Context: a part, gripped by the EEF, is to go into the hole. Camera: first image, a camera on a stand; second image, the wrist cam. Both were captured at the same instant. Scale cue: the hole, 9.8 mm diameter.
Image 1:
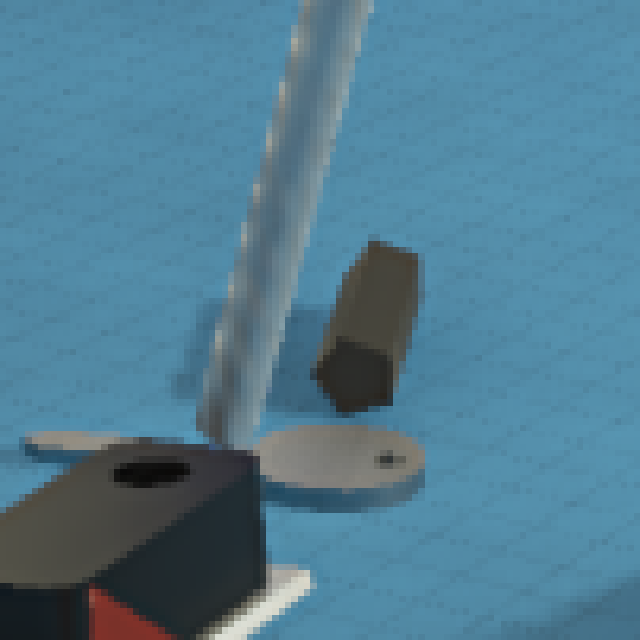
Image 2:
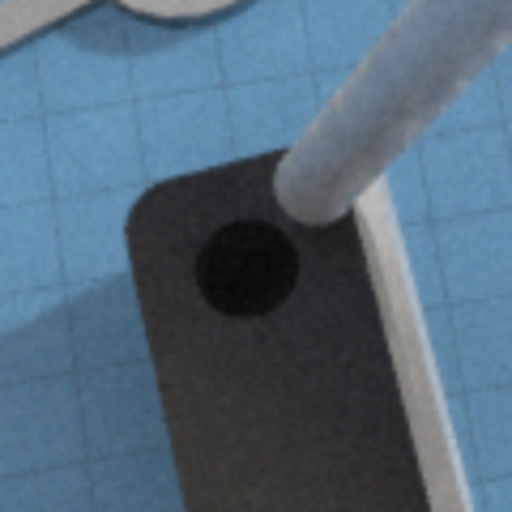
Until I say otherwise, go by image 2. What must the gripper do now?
Swing the part's back end 25.5° to the left, pivoting on its tip. Shift the part 7 mm to the left and 6 mm toward the bottom of the picture. Then push it straight in.
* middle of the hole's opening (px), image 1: [151, 472]
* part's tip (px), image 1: [225, 427]
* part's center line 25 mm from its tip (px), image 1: [269, 257]
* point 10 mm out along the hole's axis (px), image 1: [142, 391]
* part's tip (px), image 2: [313, 186]
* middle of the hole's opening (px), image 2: [247, 268]
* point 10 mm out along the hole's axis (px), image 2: [221, 235]
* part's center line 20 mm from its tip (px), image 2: [376, 115]
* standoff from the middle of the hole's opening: 5 mm
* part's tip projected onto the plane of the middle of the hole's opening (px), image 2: [323, 204]
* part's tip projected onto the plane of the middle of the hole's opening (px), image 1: [229, 469]
